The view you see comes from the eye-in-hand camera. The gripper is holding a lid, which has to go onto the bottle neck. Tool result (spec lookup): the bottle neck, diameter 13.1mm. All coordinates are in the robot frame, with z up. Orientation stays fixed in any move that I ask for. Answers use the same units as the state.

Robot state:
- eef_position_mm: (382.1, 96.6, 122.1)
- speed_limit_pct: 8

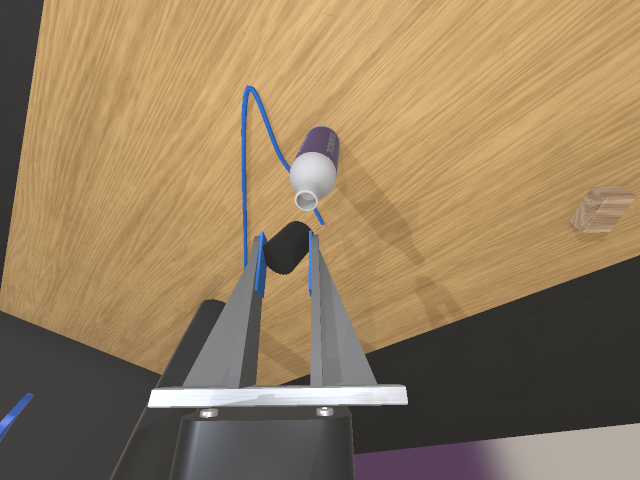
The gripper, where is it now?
(382.1, 96.6, 122.1)
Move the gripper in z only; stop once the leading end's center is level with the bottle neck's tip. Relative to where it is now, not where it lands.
(0.0, 0.0, -14.7)
